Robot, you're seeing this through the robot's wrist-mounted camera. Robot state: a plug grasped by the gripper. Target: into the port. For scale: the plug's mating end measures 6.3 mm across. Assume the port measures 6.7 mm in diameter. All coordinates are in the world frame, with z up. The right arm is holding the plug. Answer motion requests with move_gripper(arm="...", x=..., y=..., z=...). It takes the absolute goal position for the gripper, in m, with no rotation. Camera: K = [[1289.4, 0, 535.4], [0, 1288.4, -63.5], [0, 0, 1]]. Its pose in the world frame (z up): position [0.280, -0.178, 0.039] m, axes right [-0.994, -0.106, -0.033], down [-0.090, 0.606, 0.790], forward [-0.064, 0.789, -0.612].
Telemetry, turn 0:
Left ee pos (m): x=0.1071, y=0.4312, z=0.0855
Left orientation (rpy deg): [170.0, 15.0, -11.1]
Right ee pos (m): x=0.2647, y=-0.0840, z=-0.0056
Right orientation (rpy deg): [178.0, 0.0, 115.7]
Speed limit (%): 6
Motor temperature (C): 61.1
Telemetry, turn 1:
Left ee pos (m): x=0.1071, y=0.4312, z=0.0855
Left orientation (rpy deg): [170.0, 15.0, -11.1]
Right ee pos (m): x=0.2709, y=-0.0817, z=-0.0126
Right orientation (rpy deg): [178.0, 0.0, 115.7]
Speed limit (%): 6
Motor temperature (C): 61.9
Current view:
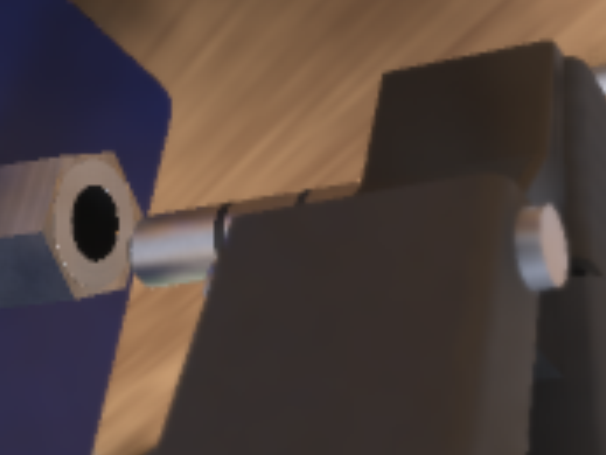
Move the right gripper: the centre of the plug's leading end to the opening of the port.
move_gripper(arm="right", x=0.2752, y=-0.0831, z=-0.0144)
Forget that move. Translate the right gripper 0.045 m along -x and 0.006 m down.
move_gripper(arm="right", x=0.2259, y=-0.0817, z=-0.0186)
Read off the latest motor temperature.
61.9 C
